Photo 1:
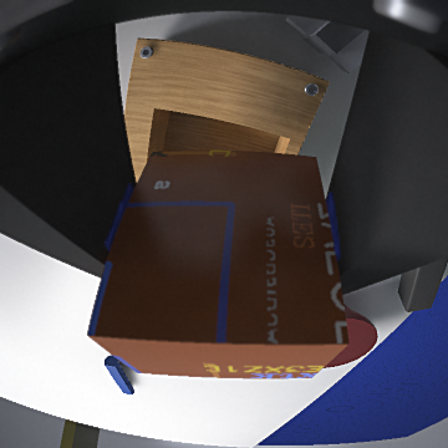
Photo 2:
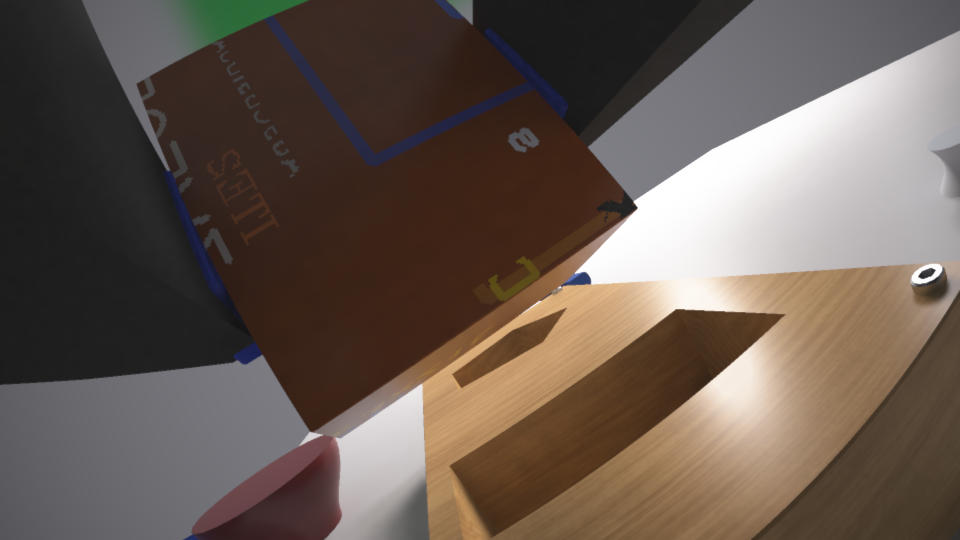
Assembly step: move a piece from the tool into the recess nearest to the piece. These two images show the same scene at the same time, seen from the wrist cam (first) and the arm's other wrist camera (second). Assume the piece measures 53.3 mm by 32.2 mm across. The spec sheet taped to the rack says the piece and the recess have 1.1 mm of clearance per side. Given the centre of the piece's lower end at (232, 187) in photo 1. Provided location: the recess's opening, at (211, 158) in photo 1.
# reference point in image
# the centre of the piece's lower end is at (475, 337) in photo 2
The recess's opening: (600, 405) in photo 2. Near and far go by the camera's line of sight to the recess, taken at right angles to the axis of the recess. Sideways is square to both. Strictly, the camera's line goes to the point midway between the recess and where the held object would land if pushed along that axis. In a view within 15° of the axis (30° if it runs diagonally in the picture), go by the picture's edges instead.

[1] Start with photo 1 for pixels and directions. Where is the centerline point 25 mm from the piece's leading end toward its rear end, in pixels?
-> (226, 241)
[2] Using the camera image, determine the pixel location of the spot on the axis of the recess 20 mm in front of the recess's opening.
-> (203, 179)
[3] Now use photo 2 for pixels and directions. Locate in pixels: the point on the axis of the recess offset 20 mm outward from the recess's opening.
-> (537, 302)
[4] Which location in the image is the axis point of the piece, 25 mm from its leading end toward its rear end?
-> (385, 212)
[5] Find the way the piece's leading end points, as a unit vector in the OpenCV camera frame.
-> [0.59, 0.79, -0.18]
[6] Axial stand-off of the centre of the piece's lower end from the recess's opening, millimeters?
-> 20.6 mm
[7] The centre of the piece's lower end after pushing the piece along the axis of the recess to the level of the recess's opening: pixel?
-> (544, 442)
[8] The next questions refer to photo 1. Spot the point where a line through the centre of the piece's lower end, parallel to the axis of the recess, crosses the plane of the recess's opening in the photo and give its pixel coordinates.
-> (236, 166)
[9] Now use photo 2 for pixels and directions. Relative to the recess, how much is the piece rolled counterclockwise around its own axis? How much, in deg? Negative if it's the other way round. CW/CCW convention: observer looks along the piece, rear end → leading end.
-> 13
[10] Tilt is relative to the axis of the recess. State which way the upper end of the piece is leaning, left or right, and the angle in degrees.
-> Left, 5 degrees
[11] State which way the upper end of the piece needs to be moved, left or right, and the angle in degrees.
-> Right, 5 degrees
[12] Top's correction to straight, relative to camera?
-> 12° toward the camera.
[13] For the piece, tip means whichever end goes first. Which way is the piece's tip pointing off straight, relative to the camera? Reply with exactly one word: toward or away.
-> toward
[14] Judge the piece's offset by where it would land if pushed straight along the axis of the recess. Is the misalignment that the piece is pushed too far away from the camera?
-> No
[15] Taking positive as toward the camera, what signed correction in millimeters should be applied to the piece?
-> -0.7 mm
